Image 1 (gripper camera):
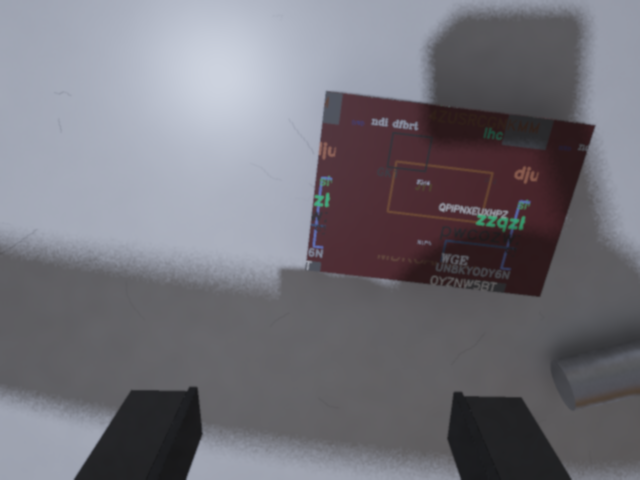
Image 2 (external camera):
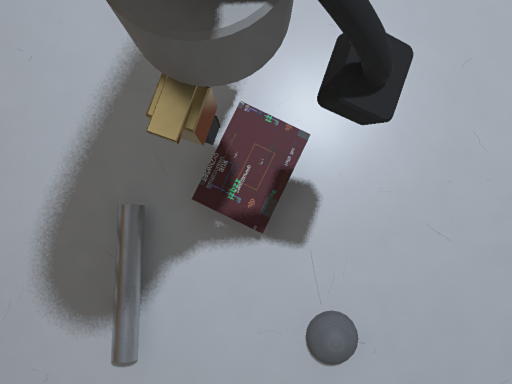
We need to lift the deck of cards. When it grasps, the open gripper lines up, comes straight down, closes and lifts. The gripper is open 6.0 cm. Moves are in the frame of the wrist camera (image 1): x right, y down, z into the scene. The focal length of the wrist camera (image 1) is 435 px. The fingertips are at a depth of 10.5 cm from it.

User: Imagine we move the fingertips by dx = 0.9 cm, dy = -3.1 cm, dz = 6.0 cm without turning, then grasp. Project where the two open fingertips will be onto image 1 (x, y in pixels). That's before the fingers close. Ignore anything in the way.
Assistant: (266, 266) and (424, 268)

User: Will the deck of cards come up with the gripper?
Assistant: No.

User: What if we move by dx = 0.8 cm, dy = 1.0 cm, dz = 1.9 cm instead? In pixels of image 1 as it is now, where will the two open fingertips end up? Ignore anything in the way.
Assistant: (248, 417) and (459, 422)

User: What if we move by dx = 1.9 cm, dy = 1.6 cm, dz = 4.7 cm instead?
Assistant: (292, 403) and (464, 406)
